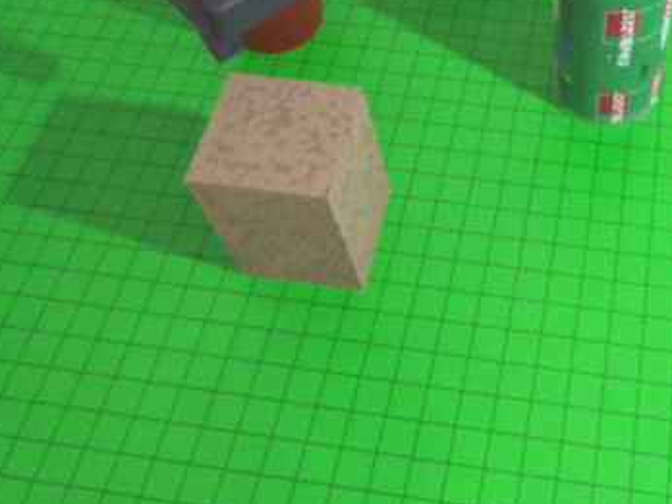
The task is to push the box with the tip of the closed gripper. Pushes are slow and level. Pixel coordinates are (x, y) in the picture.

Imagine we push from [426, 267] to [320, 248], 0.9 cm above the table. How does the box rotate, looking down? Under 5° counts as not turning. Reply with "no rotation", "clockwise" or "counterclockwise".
clockwise
